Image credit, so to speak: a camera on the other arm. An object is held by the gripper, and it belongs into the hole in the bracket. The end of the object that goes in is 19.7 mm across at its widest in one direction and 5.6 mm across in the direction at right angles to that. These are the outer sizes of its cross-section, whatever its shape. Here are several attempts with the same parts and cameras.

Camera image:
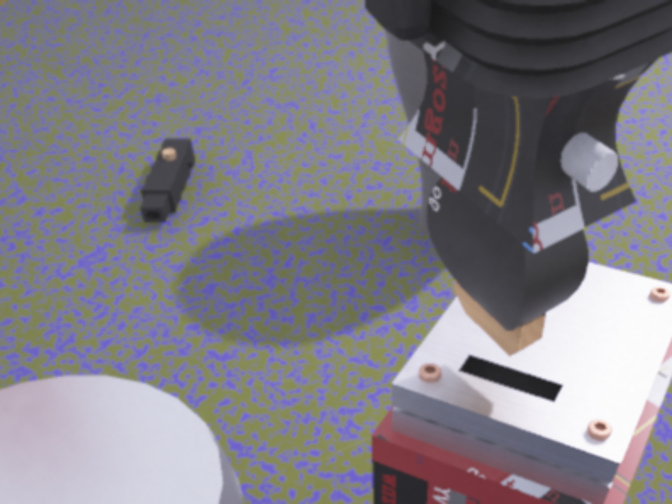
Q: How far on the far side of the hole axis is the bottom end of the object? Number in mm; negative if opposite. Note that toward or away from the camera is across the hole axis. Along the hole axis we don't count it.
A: 4.8
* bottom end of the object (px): (495, 330)
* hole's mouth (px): (510, 377)
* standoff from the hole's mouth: 7.0 mm

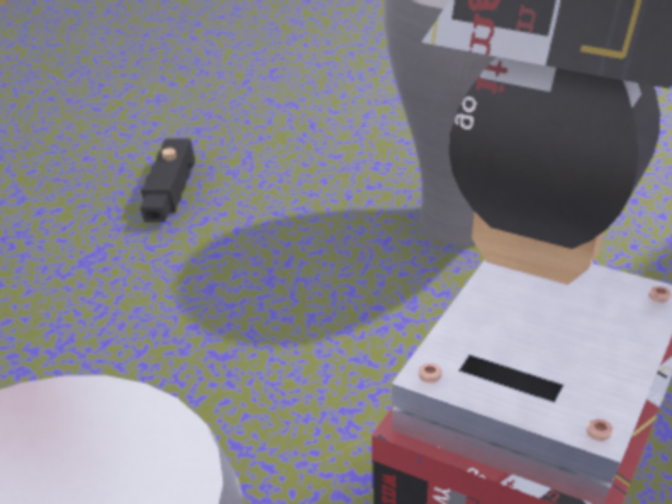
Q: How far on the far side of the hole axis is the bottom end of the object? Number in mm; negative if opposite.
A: 0.0
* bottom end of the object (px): (530, 267)
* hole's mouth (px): (510, 377)
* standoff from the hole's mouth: 24.1 mm

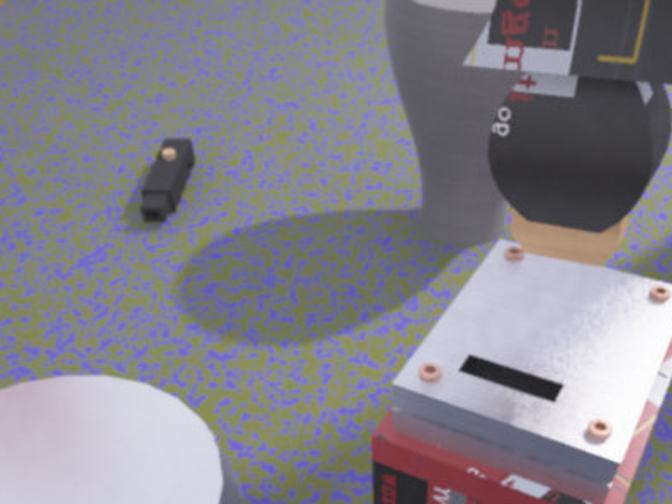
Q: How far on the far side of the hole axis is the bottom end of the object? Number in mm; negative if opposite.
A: 16.8
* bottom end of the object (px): (564, 254)
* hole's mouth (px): (510, 377)
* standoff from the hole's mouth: 17.2 mm
